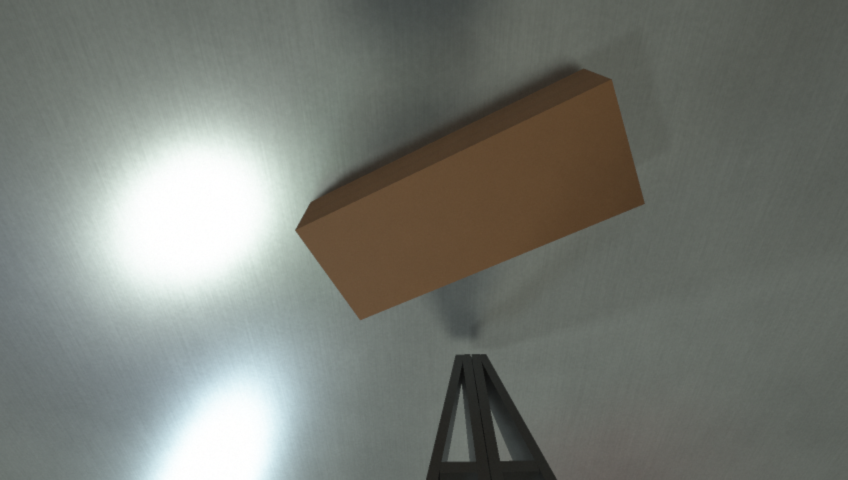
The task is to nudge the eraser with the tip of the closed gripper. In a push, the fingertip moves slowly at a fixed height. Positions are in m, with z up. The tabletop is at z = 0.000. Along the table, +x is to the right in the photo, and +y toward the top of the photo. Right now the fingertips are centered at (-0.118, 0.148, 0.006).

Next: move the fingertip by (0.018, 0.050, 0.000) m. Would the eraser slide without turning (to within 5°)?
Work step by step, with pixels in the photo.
The push goes from (470, 365) to (599, 133).
In the photo, it goes mostly up.
The center of mass is at (464, 202).
The push's line passes right of the center of mass.
Pushing up, right of the center of mass, turns it counterclockwise.
Answer: No.
